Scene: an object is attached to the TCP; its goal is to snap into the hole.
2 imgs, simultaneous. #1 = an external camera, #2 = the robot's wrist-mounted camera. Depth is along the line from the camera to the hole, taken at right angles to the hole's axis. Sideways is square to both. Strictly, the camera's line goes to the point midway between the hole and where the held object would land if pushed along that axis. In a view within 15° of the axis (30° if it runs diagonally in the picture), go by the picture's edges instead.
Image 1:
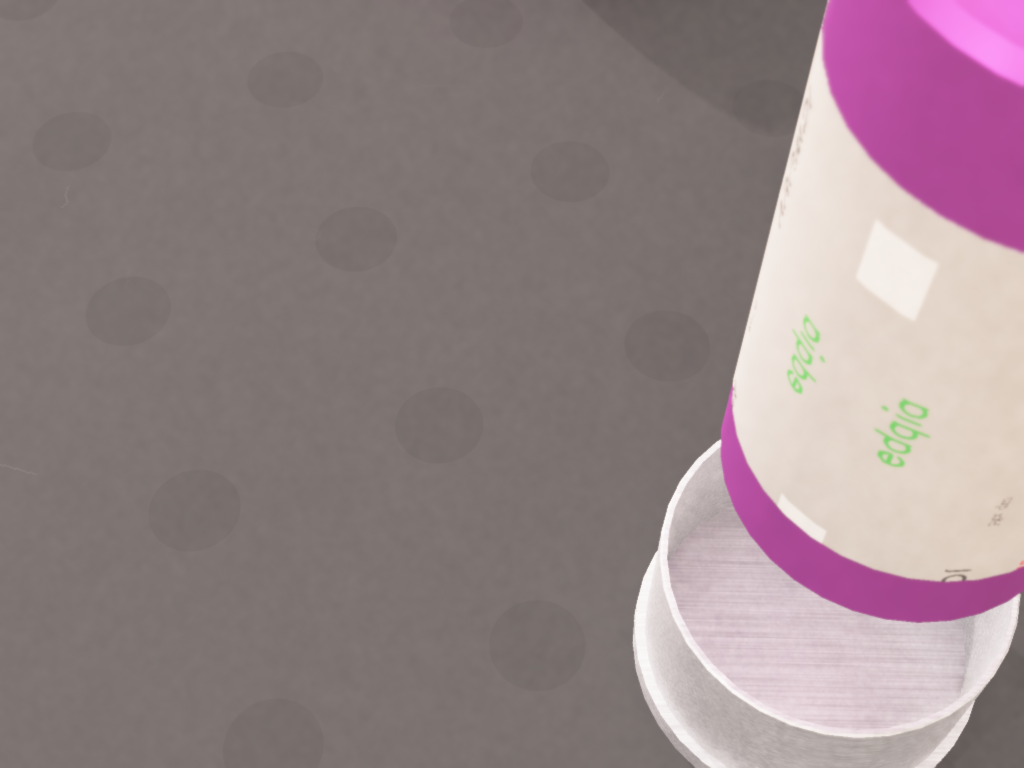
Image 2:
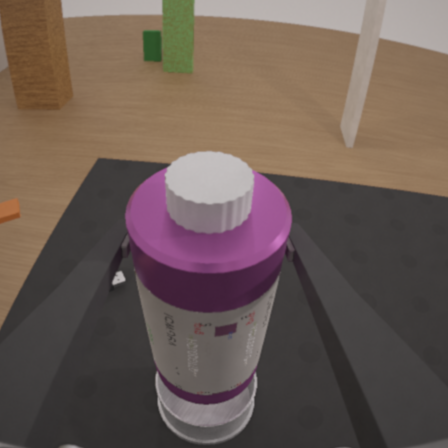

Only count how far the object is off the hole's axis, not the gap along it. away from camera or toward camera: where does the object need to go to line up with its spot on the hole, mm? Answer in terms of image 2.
away from camera, 2.7 mm
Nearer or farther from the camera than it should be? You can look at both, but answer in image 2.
nearer
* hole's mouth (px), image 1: (839, 562)
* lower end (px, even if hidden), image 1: (893, 465)
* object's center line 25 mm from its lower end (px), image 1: (931, 383)
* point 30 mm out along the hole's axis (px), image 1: (874, 484)
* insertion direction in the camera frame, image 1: [-0.01, 0.53, 0.85]
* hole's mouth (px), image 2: (206, 379)
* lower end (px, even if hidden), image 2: (206, 359)
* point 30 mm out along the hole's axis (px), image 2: (206, 358)
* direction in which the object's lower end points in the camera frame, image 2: [-0.06, 0.74, 0.67]
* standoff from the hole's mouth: 34.2 mm
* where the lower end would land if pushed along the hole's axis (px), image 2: (206, 382)
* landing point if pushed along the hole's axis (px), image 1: (851, 555)
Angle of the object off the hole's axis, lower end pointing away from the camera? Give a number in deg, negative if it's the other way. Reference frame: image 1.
0
